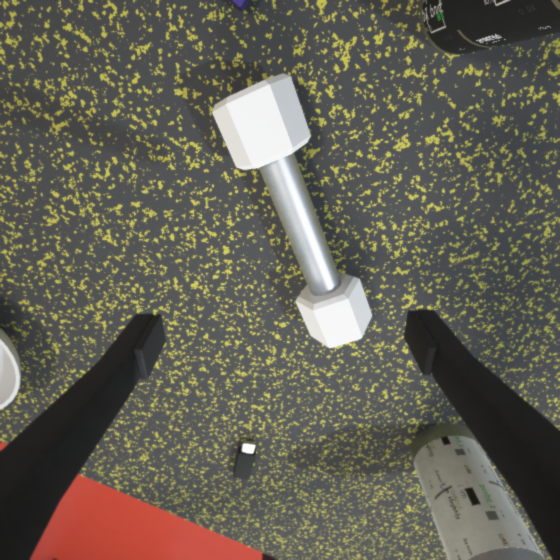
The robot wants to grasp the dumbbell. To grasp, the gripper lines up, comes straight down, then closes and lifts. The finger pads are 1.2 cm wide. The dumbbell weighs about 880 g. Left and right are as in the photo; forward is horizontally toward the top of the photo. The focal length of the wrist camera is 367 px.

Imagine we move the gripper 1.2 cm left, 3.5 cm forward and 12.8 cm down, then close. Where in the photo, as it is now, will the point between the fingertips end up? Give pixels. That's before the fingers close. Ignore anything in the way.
(264, 166)

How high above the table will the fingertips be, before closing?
2.5 cm

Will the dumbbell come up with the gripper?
No.
